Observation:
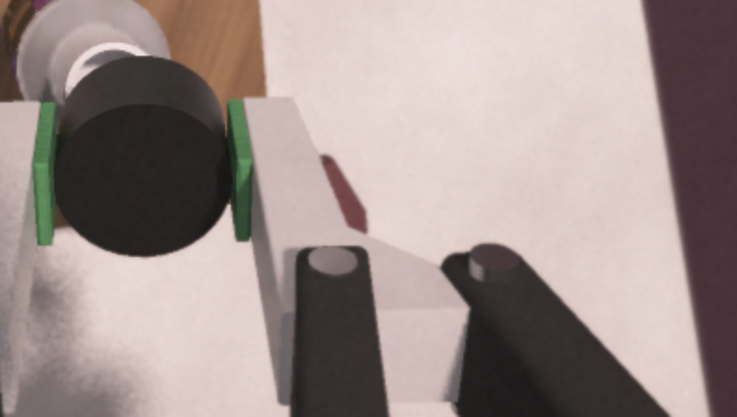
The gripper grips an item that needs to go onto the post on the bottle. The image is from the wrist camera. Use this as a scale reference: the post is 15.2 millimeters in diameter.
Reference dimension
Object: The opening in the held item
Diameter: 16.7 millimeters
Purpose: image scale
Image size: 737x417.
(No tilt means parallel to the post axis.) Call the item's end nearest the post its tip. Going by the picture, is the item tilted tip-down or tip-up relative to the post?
tip-up

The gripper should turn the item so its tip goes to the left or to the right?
So the tip goes to the left.

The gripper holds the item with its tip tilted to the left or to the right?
The tip is tilted to the right.

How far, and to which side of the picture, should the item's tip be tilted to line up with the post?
8° to the left

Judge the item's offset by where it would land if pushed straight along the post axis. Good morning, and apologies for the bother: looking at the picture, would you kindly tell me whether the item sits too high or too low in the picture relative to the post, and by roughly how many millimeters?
Too low, by 0.6 mm

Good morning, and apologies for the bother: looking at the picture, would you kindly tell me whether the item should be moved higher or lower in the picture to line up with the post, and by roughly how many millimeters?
Higher, by 0.6 mm
